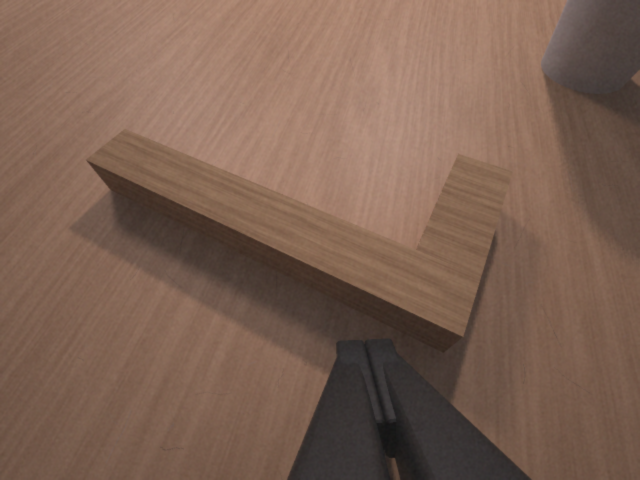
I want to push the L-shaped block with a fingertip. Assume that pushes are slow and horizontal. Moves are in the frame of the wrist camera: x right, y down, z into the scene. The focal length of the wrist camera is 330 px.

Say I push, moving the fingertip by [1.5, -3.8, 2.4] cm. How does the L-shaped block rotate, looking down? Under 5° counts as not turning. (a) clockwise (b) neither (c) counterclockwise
c

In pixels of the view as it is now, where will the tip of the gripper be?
[393, 241]

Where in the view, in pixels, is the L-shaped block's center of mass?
[311, 224]

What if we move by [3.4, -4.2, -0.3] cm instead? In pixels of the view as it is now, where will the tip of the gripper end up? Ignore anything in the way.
[470, 229]

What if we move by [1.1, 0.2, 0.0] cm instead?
[396, 359]

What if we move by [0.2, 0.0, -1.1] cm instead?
[376, 367]

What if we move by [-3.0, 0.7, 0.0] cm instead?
[274, 373]
